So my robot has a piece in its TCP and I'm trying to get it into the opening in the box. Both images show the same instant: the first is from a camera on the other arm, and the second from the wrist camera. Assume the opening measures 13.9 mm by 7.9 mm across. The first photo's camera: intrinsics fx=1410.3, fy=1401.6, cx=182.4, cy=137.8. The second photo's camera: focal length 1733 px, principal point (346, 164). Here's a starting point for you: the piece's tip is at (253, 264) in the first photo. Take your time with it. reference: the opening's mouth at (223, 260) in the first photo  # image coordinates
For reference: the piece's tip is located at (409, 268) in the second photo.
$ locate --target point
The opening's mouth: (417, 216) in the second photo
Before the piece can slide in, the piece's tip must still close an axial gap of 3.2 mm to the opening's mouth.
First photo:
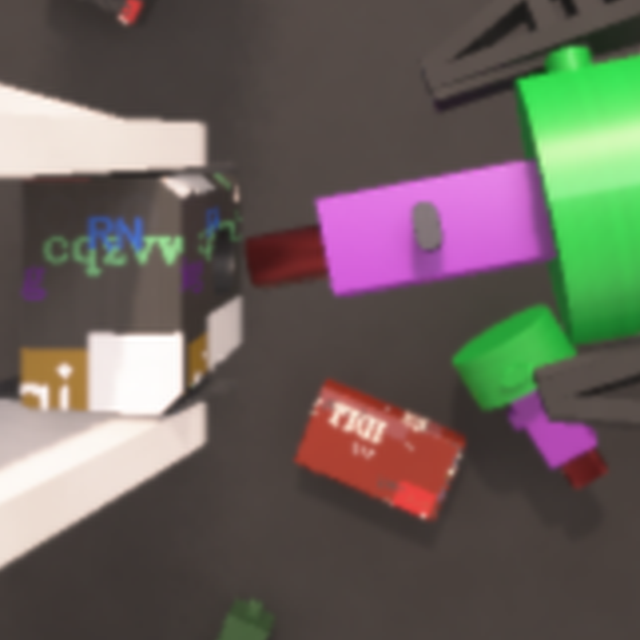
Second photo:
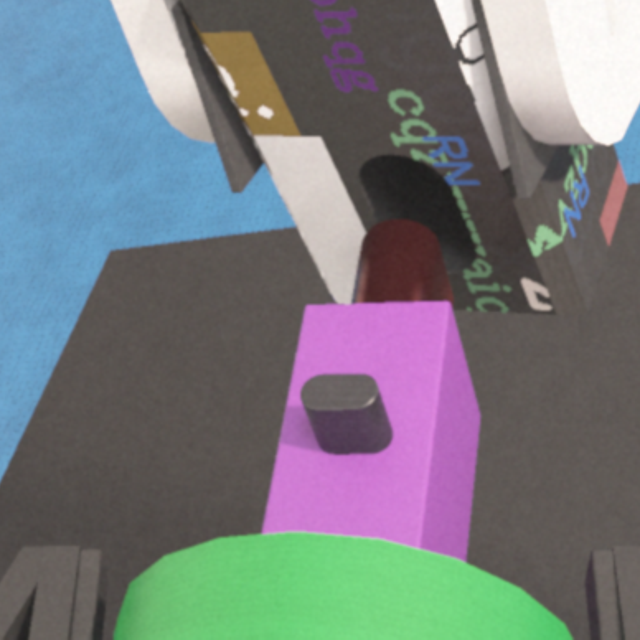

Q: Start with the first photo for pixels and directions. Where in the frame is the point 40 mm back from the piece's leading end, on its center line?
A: (599, 201)
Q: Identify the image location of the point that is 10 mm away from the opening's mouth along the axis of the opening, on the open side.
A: (309, 262)
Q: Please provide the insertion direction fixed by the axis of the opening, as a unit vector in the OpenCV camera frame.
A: [-0.98, 0.00, 0.21]
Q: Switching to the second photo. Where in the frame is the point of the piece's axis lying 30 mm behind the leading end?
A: (359, 611)
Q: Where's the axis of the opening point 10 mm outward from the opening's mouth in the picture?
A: (378, 314)
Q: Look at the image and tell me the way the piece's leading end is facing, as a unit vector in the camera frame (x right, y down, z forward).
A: [0.14, -0.73, 0.67]
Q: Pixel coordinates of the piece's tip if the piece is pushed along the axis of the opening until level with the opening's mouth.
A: (420, 238)
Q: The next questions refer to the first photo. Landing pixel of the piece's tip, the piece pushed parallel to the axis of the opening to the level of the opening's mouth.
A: (227, 263)
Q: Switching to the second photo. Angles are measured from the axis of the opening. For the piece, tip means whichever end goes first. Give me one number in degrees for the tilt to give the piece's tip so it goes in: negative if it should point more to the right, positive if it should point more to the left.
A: -10°
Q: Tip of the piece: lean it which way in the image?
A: Right
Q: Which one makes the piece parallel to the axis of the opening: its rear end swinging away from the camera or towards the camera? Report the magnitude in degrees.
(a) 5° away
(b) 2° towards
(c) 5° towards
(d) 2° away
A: a
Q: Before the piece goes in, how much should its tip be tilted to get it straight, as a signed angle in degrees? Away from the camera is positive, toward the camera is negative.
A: -5°
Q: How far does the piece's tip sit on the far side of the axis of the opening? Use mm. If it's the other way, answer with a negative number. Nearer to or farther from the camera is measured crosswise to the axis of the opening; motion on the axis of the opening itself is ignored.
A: +3
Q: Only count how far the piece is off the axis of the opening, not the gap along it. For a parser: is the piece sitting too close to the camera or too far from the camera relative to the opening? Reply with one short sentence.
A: It is too far from the camera.
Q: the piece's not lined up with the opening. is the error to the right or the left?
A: to the right
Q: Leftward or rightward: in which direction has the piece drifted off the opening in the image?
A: Rightward
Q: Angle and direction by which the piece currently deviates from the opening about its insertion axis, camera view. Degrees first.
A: 7° clockwise
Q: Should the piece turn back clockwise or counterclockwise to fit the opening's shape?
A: counterclockwise
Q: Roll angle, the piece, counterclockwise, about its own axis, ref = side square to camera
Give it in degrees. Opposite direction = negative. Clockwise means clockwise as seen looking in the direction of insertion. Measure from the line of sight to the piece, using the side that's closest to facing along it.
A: +16
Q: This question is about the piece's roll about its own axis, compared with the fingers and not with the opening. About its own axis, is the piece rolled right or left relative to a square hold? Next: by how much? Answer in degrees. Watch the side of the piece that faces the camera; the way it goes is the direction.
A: Left, 12°
